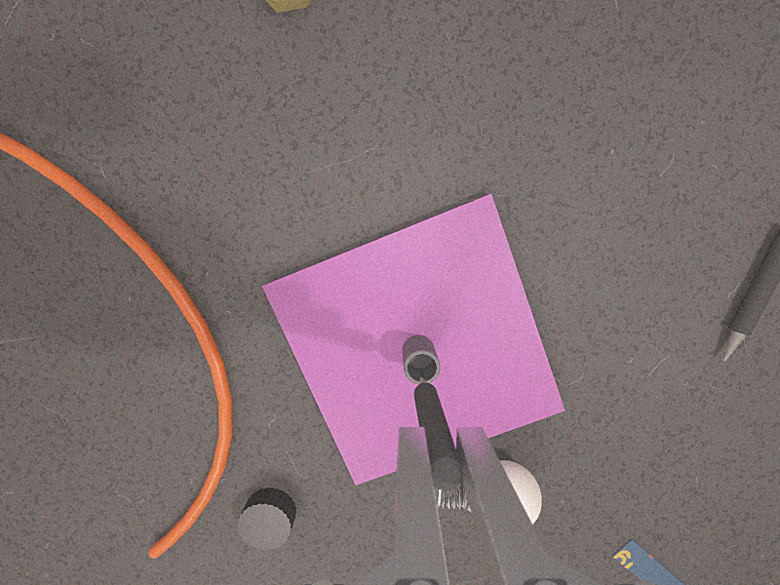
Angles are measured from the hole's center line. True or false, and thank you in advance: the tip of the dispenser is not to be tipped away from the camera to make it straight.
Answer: True

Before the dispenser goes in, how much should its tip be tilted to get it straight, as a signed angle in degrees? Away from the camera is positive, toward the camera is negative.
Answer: -3.3°

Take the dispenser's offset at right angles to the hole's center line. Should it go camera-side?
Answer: Yes.

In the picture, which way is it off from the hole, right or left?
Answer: left

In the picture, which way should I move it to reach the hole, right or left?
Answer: right

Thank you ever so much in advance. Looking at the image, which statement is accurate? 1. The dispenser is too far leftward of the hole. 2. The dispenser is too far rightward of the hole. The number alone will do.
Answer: 1
